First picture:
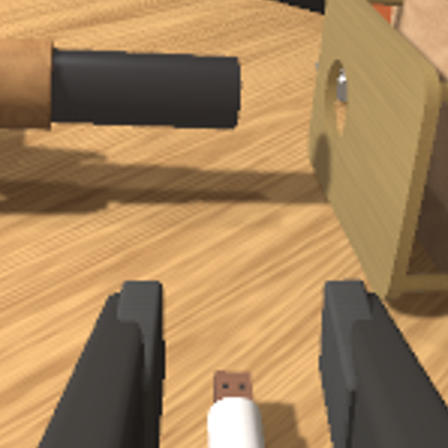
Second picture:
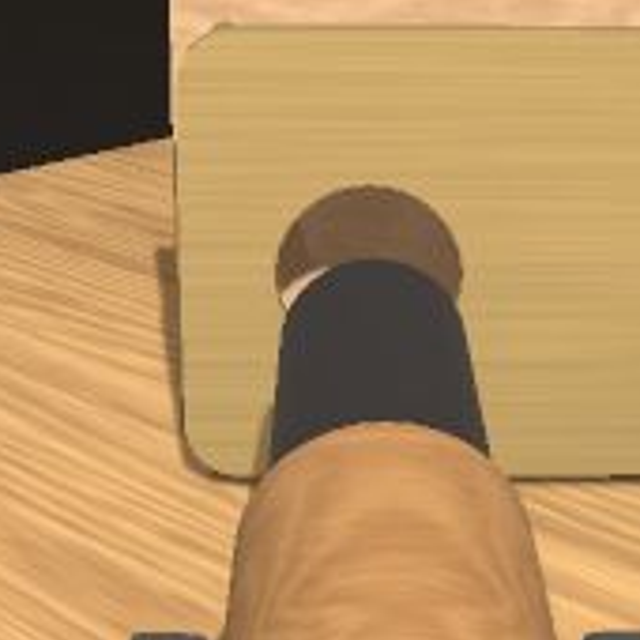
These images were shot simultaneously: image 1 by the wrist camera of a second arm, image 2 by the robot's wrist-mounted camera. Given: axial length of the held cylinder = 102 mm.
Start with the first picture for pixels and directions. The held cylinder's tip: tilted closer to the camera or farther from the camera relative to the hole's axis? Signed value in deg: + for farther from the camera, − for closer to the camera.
0
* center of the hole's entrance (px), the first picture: (335, 101)
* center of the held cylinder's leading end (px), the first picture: (234, 93)
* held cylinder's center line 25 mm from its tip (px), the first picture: (155, 89)
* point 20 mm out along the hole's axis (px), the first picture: (275, 98)
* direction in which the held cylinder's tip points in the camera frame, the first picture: [0.99, 0.04, 0.14]
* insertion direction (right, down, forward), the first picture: [0.99, 0.04, 0.14]
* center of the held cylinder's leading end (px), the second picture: (373, 347)
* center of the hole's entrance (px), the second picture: (368, 276)
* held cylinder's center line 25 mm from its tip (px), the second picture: (377, 425)
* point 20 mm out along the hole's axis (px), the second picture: (371, 322)
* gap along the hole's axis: 33 mm
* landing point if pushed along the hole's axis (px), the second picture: (368, 267)
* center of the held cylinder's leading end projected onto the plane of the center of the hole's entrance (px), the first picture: (335, 97)
